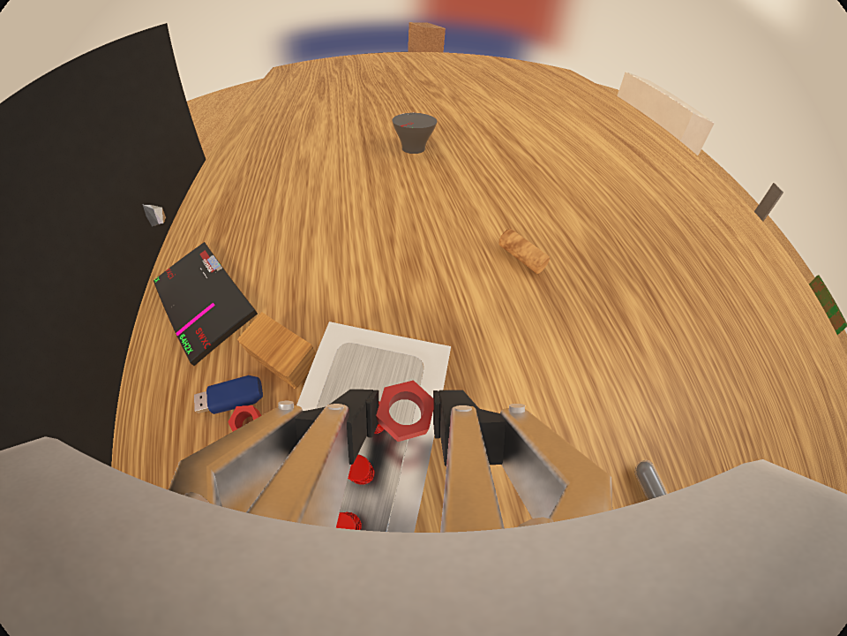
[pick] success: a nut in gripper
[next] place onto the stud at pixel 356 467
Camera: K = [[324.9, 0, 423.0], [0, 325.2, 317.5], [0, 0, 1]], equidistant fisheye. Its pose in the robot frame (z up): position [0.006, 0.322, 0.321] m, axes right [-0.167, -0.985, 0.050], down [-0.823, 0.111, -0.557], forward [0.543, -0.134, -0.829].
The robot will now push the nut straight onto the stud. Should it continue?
No. Swing the nut's back end 3° left and 2° up in the image, pivoting on its leading end. Shift the nut 19.6 mm left and 19.8 mm down in the image. Then push it straight on.
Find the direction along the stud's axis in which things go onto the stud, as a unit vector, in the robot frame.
[0.00, 0.00, -1.00]
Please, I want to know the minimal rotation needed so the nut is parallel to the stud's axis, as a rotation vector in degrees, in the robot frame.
[-3, 3, 0]
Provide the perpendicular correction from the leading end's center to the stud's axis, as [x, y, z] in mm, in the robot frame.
[-16.2, 22.6, 0.0]
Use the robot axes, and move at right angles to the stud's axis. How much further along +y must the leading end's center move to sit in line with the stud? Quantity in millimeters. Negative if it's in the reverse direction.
22.6
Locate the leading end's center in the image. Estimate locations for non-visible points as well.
(404, 414)
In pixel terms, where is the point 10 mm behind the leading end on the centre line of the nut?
(406, 408)
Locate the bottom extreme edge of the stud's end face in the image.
(355, 480)
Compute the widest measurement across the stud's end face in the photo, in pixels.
28 px
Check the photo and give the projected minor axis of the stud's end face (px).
27 px
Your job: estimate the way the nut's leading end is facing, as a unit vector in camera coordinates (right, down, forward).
[-0.11, 0.52, 0.85]
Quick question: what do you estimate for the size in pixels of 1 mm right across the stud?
2.4
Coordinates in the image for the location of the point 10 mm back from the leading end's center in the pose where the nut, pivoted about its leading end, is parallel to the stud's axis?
(404, 406)
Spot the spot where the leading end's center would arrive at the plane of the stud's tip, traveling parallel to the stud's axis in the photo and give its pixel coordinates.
(404, 424)
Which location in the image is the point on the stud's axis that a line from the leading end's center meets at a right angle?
(350, 462)
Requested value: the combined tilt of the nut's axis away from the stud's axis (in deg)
4°
